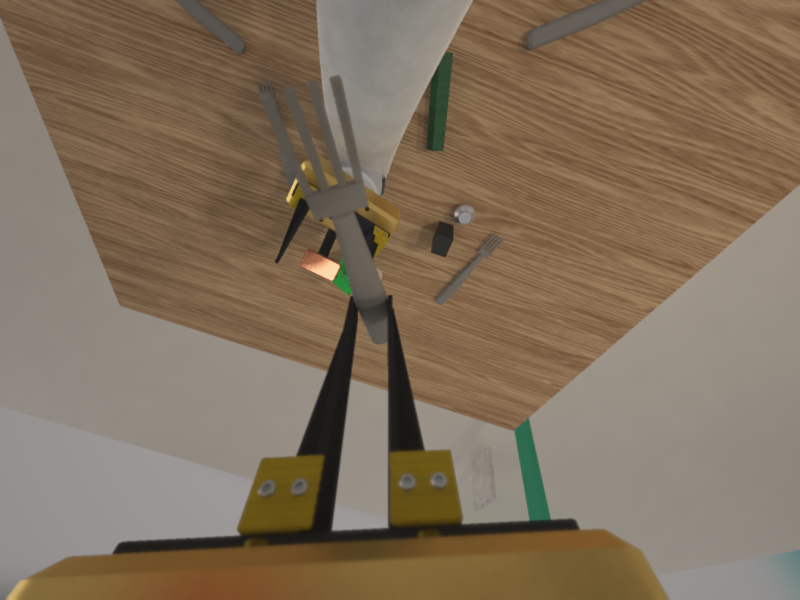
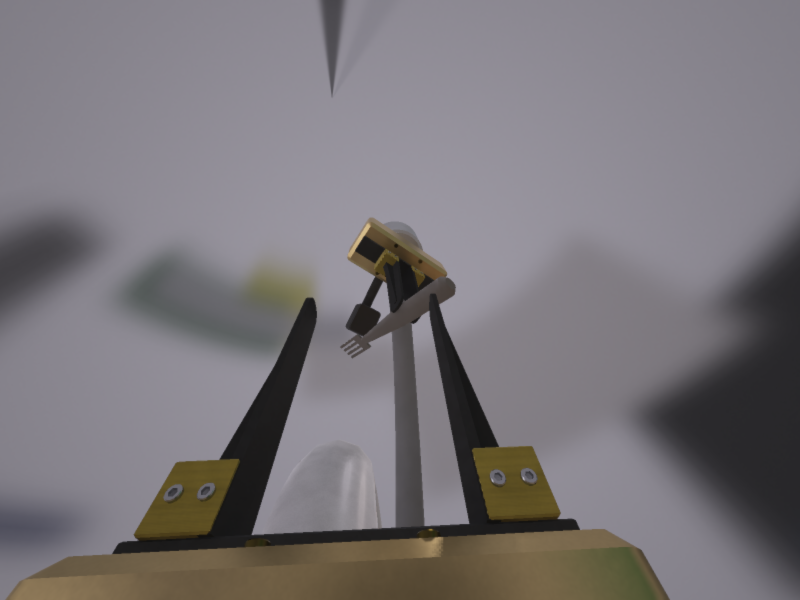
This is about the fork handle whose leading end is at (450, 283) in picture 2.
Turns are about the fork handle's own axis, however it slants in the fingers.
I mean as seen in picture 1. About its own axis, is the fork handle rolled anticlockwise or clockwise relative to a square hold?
Anticlockwise

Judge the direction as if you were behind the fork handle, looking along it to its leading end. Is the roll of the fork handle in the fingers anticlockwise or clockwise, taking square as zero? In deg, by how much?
Anticlockwise, 15 degrees
